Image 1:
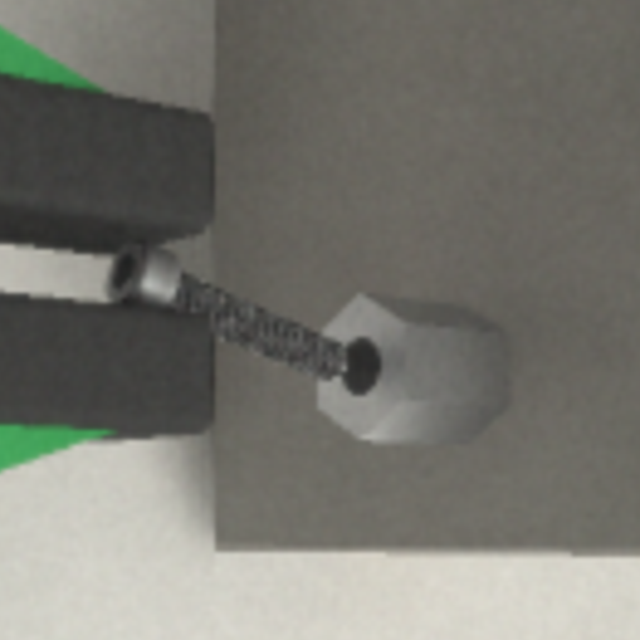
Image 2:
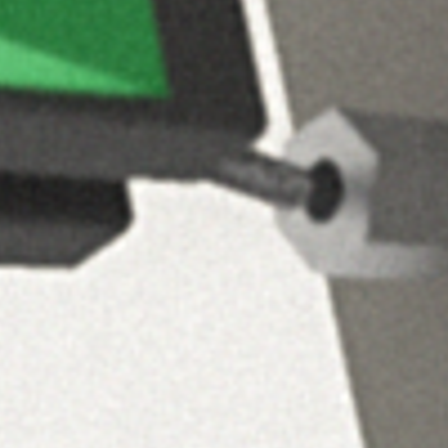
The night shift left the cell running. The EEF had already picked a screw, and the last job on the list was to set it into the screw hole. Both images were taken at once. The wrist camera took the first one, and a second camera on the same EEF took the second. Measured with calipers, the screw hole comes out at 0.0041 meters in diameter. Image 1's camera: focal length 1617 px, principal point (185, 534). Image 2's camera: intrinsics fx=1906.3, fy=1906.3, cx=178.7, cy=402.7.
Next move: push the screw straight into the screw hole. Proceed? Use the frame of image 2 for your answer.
No. Tilt the screw's rear end 10 deg down in the image and 13 deg away from the camera, pivoting on its tip. Then push it straight in.
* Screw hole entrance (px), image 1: (360, 366)
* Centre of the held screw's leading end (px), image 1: (333, 363)
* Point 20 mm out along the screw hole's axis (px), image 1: (119, 346)
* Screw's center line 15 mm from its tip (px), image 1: (154, 284)
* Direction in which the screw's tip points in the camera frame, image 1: [0.80, 0.27, 0.53]
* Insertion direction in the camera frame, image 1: [0.80, 0.00, 0.60]
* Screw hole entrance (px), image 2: (322, 191)
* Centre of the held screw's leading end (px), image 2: (292, 188)
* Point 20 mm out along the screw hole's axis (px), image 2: (43, 167)
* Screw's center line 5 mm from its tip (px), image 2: (241, 169)
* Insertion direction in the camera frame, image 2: [0.80, 0.00, 0.60]
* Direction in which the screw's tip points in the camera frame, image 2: [0.63, 0.13, 0.77]
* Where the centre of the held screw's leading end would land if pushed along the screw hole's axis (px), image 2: (323, 191)
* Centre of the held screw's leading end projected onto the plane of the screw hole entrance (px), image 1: (360, 365)
